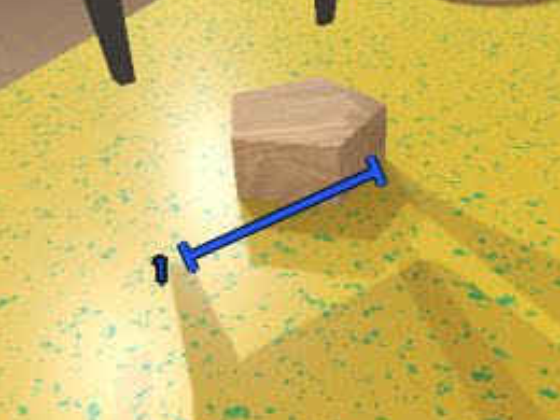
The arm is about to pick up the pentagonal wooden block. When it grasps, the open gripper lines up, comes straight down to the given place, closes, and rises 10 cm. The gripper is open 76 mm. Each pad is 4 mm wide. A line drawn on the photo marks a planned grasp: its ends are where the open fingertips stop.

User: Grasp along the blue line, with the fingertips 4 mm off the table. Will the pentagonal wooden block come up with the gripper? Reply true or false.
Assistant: false
